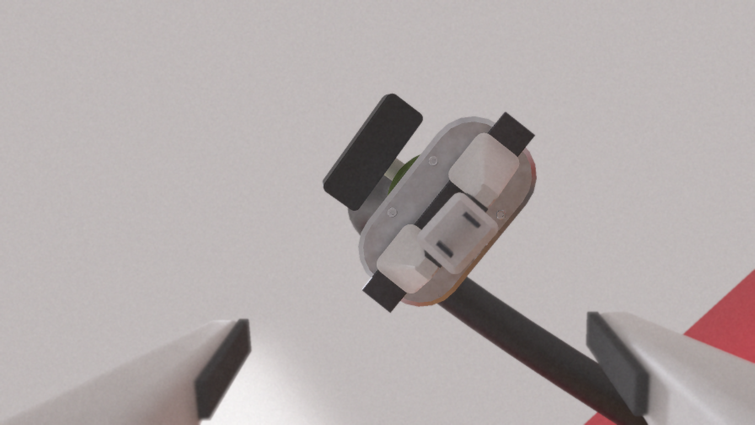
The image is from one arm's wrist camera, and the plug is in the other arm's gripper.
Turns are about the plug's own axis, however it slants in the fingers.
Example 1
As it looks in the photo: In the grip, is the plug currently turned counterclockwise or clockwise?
clockwise

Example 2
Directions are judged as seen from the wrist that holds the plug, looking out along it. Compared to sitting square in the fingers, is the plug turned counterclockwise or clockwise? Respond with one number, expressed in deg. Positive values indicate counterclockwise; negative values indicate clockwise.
3

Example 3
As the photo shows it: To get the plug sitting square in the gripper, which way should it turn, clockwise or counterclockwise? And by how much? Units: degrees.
counterclockwise, 3°
